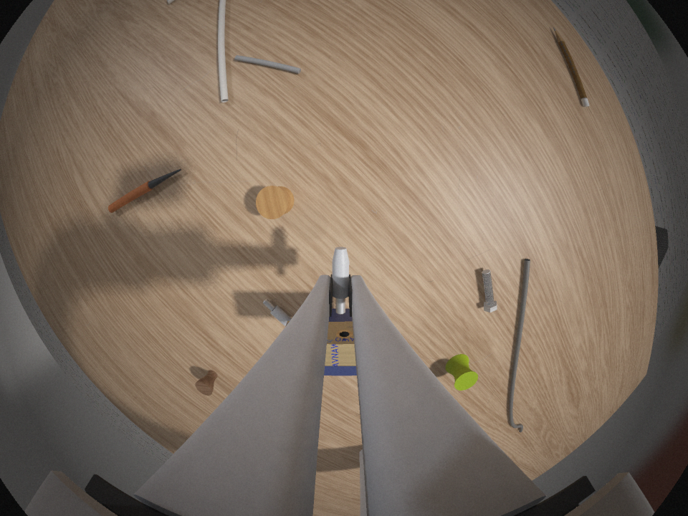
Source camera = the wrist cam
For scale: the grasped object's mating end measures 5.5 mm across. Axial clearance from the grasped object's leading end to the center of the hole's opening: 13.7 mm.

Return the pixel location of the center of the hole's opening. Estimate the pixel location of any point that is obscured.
(344, 334)
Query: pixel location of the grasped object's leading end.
(340, 312)
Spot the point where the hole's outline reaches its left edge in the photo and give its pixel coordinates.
(339, 334)
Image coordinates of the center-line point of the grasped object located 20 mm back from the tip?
(340, 280)
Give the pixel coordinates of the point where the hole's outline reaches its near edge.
(344, 337)
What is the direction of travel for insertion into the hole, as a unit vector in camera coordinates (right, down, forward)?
[0.03, 0.96, 0.29]
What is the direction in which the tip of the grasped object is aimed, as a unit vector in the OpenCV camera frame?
[0.00, 0.96, 0.29]
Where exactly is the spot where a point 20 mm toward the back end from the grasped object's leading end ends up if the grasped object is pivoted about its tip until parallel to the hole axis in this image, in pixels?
(339, 280)
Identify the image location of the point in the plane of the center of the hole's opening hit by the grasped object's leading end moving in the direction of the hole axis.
(341, 332)
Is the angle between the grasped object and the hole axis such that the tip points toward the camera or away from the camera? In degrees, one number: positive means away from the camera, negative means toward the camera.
0
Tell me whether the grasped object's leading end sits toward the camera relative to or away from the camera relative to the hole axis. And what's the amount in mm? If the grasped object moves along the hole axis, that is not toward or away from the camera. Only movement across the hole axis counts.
Away, 2 mm
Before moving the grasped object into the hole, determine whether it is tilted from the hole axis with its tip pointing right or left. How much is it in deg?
Left, 2 deg
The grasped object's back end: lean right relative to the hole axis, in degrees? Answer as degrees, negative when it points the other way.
2
